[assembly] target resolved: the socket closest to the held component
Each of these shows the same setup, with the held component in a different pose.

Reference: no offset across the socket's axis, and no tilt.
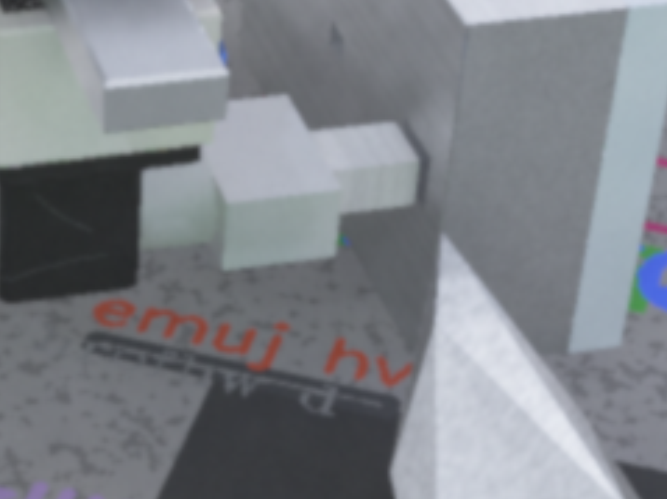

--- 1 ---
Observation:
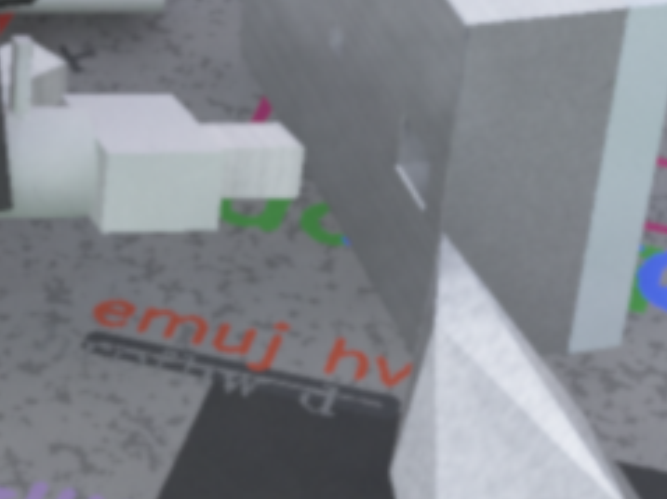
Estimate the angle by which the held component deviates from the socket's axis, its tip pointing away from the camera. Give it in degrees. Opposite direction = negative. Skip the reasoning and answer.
3
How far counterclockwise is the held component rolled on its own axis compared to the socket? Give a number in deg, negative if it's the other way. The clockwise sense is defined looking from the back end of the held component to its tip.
13
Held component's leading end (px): (289, 159)
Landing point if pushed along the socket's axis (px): (411, 145)

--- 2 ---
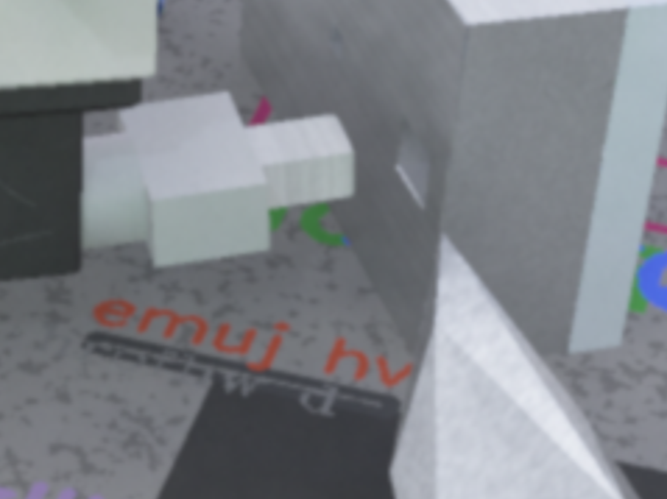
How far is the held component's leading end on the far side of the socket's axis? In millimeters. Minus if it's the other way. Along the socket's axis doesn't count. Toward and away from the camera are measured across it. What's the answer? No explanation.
3.7
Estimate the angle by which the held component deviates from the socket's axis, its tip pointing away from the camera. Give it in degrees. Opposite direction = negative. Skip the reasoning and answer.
-6
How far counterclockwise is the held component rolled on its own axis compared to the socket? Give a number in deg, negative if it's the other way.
1
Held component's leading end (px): (344, 154)
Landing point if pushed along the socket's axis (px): (401, 148)
